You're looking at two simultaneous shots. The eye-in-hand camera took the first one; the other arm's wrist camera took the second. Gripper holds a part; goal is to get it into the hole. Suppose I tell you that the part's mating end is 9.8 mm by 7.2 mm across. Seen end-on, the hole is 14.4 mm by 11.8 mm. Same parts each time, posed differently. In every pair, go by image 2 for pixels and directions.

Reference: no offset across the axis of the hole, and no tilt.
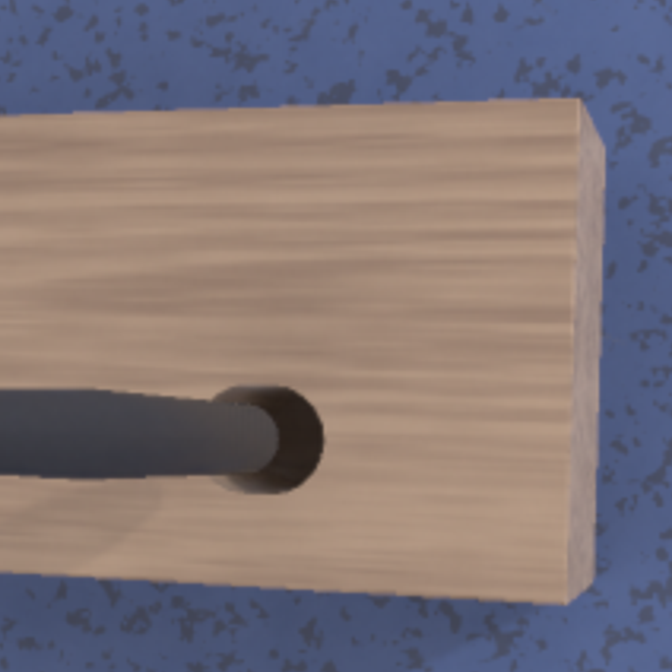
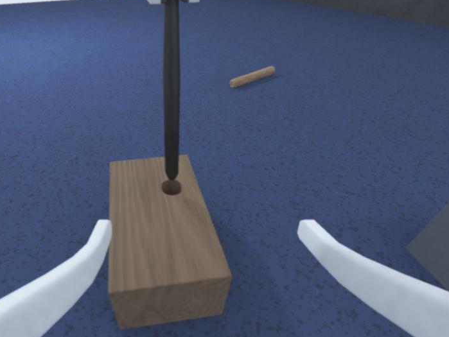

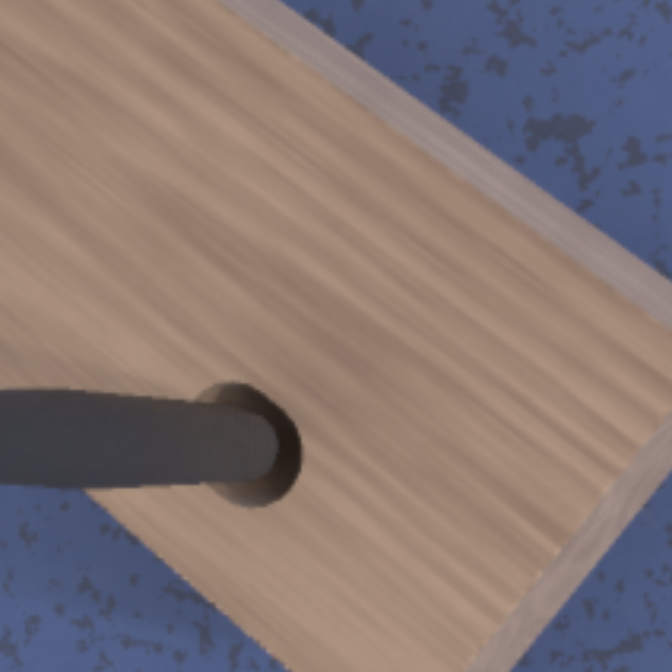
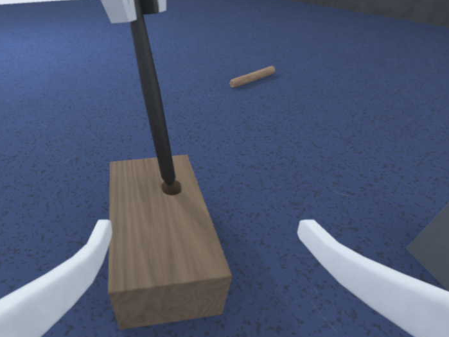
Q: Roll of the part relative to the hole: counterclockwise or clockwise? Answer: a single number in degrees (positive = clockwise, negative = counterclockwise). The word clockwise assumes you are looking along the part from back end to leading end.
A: -20
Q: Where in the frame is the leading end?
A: (169, 182)
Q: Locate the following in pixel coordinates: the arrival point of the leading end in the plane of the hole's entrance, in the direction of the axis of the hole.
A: (169, 186)
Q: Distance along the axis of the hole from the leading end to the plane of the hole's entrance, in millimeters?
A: 3 mm

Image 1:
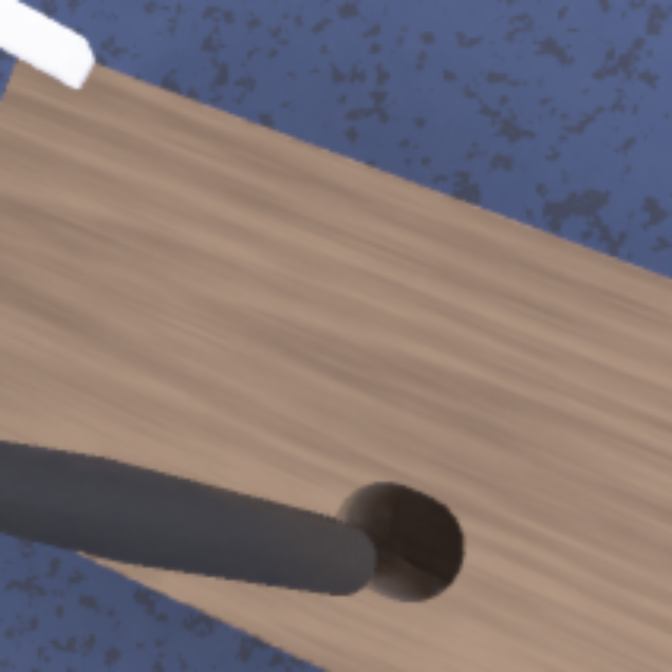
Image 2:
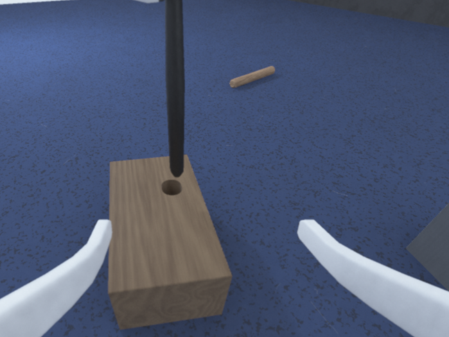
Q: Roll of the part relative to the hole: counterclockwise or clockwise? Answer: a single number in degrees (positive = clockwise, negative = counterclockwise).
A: 0
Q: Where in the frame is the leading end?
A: (176, 173)
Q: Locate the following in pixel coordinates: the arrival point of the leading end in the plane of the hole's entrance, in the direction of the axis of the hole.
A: (176, 189)
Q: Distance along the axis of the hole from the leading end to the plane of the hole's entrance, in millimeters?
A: 12 mm

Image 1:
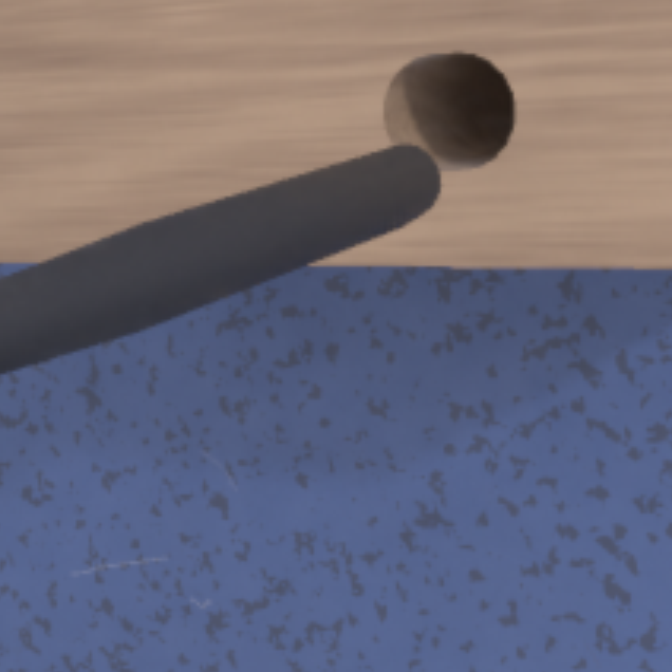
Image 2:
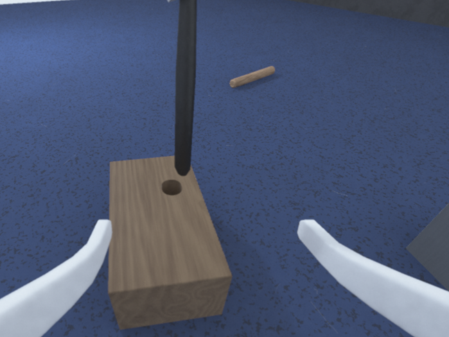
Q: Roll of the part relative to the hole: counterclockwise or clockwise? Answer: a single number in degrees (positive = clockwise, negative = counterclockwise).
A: -30
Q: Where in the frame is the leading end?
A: (182, 173)
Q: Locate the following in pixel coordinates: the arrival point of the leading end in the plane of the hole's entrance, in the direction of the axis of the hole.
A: (181, 186)
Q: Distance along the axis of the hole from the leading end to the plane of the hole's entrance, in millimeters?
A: 9 mm

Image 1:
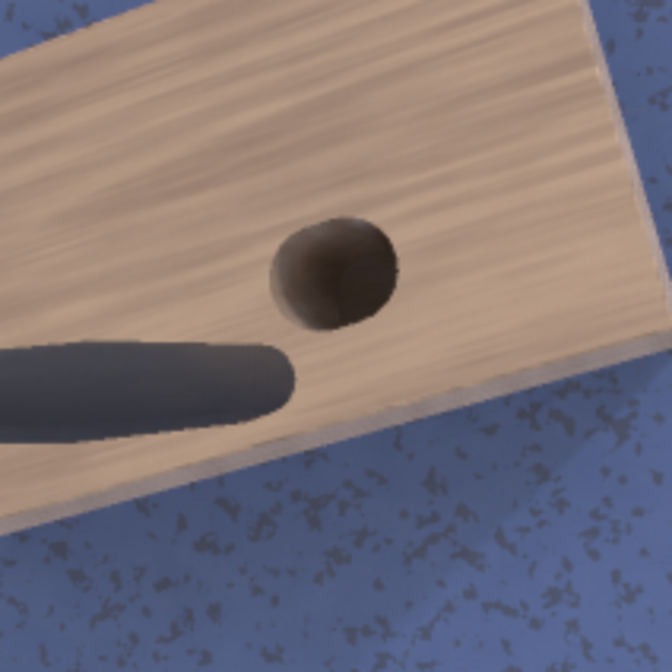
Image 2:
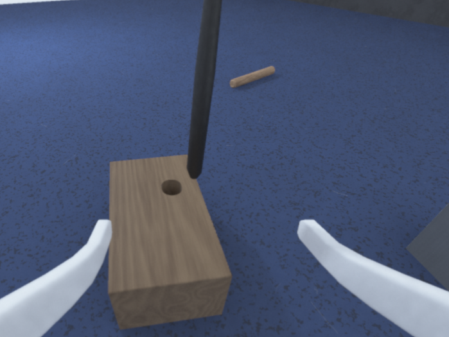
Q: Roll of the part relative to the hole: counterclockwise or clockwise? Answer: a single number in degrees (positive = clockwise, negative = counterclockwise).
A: -4
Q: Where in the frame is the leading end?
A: (193, 175)
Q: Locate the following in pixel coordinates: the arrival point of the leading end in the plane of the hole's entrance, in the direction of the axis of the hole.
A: (192, 194)
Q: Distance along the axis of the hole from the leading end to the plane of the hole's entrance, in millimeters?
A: 13 mm

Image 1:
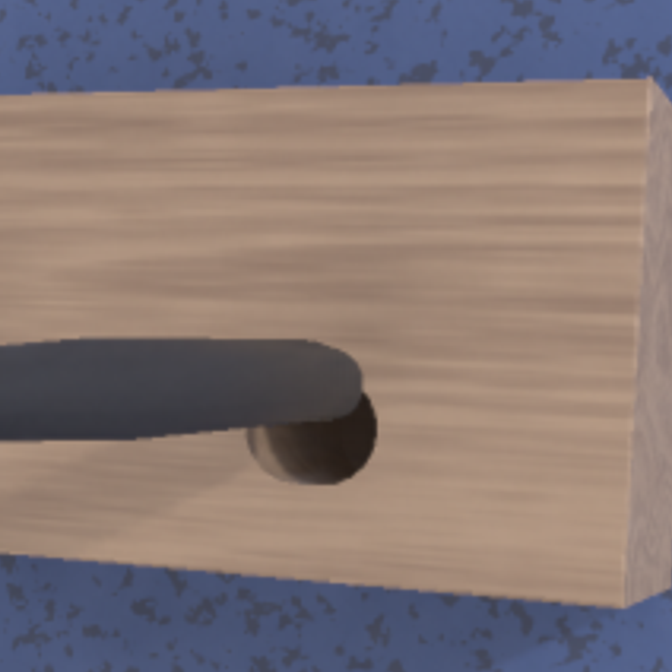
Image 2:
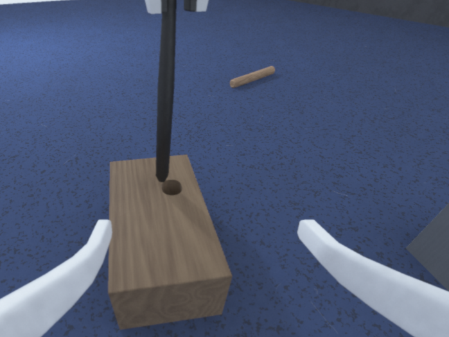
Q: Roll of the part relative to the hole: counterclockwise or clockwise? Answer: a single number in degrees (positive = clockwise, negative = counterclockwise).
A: 17
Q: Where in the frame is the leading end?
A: (162, 179)
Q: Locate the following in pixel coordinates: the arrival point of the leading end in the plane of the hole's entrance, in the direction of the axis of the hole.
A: (162, 184)
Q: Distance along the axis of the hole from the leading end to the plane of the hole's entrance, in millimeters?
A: 4 mm
